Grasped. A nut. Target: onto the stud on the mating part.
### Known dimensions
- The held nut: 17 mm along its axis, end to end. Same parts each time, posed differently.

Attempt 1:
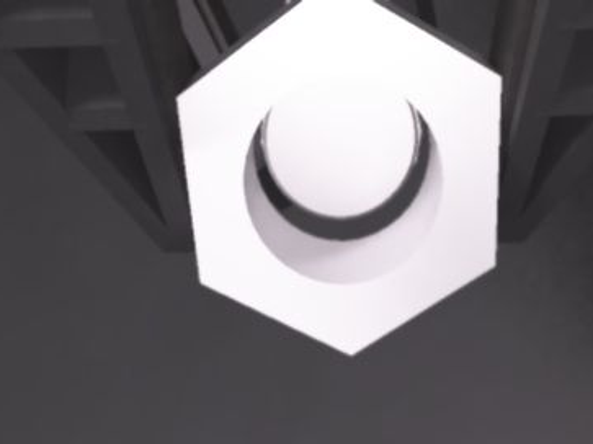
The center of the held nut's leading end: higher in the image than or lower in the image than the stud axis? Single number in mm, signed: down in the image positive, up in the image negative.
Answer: 0
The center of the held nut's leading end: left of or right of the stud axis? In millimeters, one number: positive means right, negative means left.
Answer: 0
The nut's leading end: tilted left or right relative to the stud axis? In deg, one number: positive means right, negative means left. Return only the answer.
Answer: 0
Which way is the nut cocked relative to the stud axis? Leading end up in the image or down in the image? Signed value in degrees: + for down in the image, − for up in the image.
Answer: 0
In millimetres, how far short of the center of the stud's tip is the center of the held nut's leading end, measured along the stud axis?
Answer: Unclear when looking along the axis: about 0 to 9 mm. A look from the side would settle it.

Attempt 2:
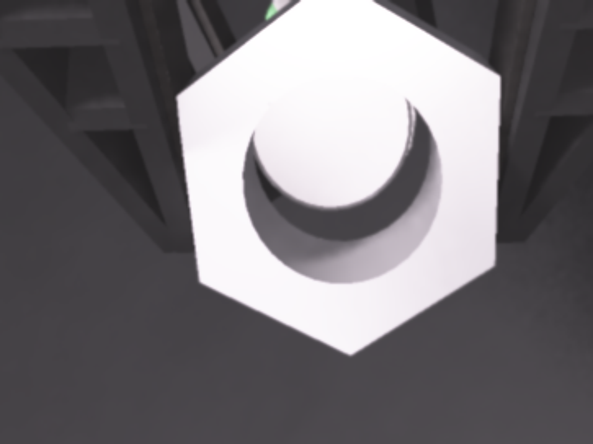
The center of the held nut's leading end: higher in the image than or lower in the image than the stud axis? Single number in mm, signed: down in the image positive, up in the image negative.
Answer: +3
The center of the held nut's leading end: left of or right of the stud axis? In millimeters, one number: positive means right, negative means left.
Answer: +1
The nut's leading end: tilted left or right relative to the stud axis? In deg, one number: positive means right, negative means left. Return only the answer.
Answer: 0
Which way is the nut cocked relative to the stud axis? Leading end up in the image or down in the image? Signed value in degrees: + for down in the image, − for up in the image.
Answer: 0
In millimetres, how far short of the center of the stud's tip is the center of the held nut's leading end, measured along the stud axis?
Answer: Unclear when looking along the axis: about 0 to 2 mm. A look from the side would settle it.

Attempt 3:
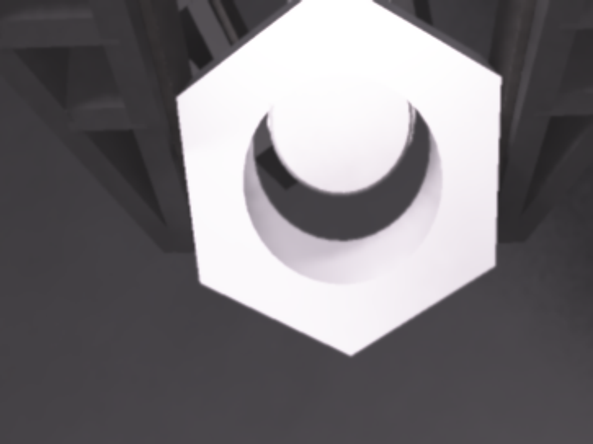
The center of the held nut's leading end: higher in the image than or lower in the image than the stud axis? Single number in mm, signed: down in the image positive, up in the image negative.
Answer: 0
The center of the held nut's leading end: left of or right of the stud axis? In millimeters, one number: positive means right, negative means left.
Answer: 0
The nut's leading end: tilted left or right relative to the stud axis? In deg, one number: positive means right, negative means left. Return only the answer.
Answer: 0
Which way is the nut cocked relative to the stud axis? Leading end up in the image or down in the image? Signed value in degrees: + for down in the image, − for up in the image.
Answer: 0
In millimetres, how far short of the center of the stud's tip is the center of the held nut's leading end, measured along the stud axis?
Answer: Unclear when looking along the axis: about 5 to 21 mm. A look from the side would settle it.

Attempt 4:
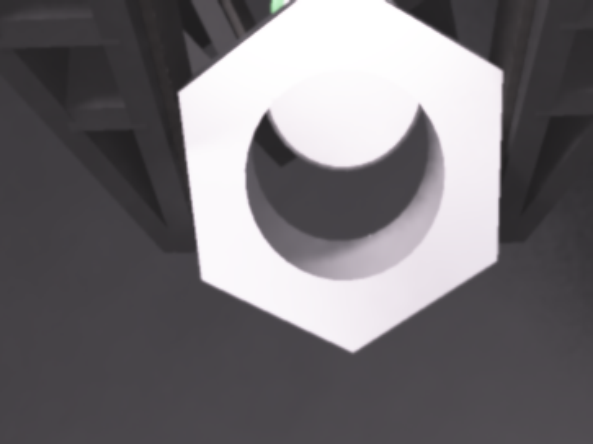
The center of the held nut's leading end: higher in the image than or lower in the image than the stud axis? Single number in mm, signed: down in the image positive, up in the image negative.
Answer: +7
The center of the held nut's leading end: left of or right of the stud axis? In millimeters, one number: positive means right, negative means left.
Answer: 0
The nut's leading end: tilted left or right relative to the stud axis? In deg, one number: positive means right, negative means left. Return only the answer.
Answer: -1
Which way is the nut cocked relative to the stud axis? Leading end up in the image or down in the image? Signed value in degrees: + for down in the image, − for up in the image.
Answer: +1
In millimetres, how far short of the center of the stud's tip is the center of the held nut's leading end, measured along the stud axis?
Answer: Unclear when looking along the axis: about 0 to 5 mm. A look from the side would settle it.

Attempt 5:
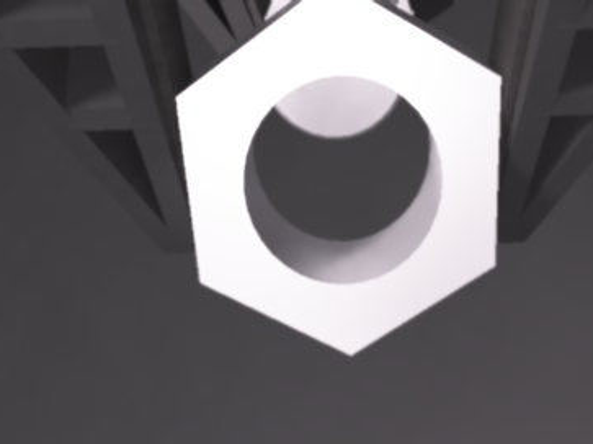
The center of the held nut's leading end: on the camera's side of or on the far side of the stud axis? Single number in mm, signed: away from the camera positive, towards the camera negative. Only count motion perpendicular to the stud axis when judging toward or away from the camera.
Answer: +4
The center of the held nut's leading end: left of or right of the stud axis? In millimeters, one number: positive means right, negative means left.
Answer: +3
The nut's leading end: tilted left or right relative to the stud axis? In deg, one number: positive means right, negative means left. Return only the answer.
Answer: -2
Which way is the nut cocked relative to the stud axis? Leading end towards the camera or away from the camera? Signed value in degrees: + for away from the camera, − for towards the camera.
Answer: +11
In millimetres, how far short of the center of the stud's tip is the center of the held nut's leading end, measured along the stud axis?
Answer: 17 mm

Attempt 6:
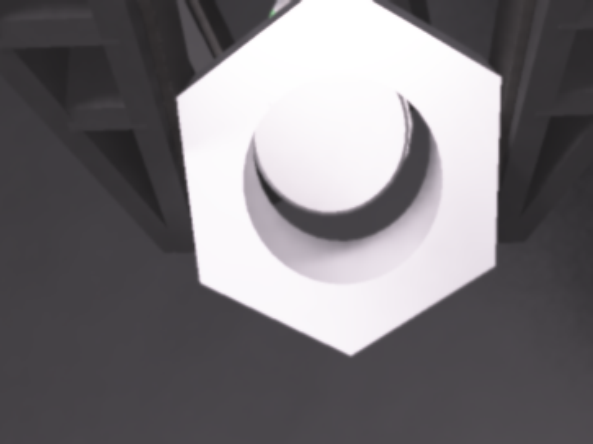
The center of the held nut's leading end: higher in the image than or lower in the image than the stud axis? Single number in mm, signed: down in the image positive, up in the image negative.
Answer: +1
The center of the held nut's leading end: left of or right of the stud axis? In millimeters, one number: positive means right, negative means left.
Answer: +1
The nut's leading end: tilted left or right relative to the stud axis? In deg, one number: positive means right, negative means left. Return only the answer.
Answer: 0
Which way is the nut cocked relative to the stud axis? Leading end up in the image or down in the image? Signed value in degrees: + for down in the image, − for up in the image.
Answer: 0
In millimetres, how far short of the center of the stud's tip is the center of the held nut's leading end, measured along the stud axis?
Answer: Unclear when looking along the axis: about 0 to 6 mm. A look from the side would settle it.

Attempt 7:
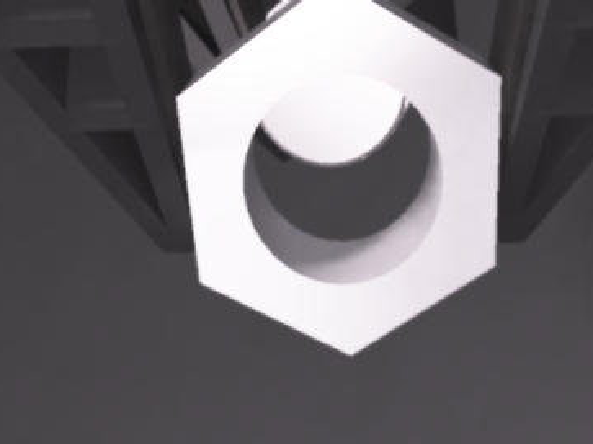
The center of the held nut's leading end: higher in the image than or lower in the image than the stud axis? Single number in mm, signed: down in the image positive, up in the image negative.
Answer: +7
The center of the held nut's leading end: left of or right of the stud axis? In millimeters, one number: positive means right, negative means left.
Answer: +2
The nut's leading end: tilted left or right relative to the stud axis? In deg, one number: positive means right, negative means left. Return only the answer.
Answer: -6
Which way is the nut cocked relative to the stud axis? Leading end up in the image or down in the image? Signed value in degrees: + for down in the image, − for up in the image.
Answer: 0
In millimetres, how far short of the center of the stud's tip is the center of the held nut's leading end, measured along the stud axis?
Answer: Unclear when looking along the axis: about 0 to 7 mm. A look from the side would settle it.

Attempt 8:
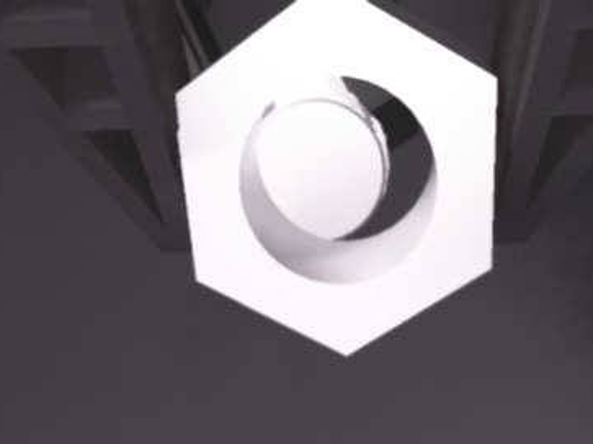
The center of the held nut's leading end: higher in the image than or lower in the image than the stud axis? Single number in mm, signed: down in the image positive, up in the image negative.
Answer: -7
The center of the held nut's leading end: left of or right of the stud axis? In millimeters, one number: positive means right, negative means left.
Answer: +4
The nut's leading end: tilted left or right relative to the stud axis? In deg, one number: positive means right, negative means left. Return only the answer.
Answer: +2
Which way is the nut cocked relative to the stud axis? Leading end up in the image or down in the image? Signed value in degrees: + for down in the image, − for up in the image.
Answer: 0
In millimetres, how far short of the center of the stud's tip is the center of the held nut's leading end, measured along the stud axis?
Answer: Unclear when looking along the axis: about 6 to 23 mm. A look from the side would settle it.
